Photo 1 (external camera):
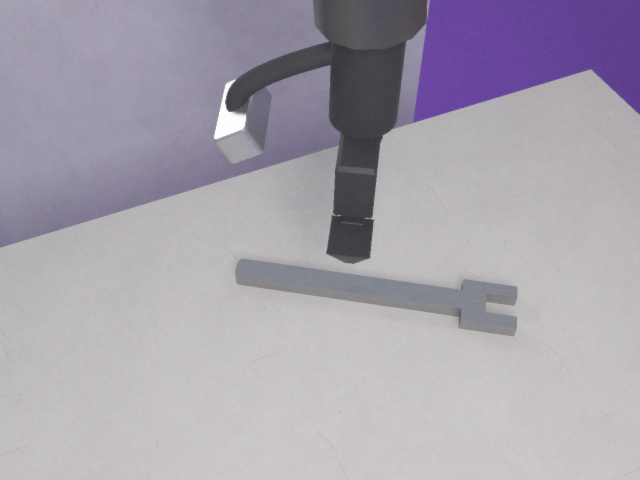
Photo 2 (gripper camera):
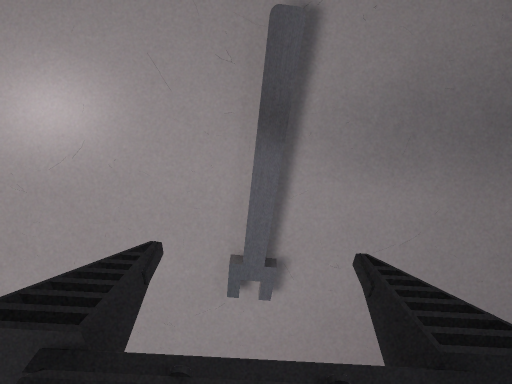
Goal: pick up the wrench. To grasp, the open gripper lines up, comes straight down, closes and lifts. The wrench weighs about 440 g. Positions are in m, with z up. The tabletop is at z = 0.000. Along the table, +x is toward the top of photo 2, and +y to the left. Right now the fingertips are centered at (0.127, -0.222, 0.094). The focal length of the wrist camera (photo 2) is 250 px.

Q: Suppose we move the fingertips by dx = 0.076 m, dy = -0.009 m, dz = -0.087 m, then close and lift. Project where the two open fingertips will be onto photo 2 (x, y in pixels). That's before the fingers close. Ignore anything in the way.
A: (208, 39) and (346, 49)

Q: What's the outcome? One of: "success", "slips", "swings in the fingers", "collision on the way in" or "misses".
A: swings in the fingers

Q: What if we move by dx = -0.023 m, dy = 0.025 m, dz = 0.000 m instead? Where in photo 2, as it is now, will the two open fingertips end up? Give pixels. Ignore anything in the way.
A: (117, 286) and (289, 295)

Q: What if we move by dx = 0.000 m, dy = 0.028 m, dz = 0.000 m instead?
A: (94, 246) and (285, 257)

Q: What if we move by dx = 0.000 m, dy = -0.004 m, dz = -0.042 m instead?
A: (197, 196) and (336, 204)
